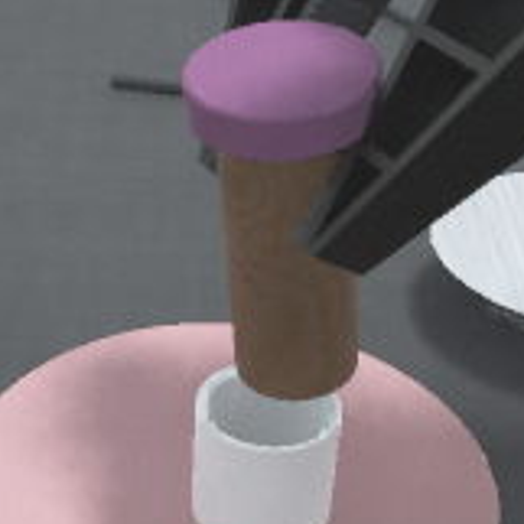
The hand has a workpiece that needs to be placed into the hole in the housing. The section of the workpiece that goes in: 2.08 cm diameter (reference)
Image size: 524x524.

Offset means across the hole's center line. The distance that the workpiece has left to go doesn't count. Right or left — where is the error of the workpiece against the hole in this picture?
Right
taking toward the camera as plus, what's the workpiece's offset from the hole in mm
+3.8 mm
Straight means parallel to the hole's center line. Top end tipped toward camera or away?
toward
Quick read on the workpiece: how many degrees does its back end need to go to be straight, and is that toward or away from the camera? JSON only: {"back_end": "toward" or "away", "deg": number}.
{"back_end": "away", "deg": 6}
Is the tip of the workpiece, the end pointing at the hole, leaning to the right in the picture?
Yes
